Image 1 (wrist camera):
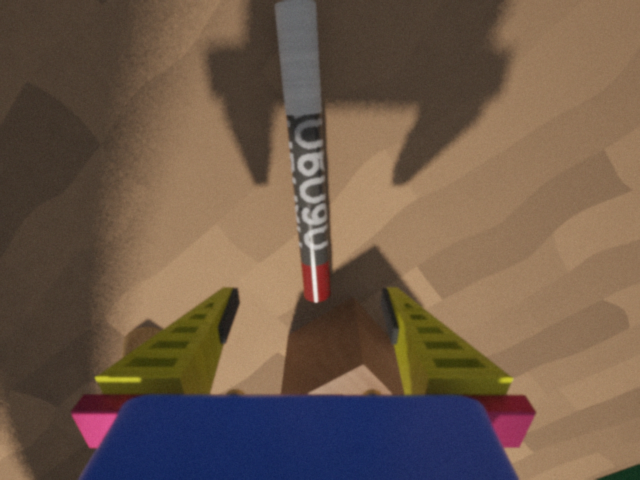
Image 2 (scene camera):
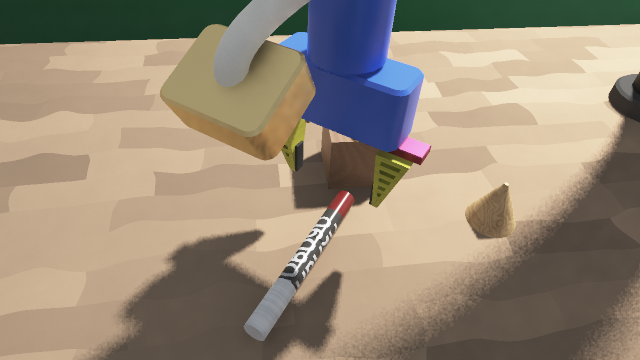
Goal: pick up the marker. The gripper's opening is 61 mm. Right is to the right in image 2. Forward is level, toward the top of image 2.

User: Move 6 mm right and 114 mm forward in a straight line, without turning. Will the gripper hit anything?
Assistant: Yes
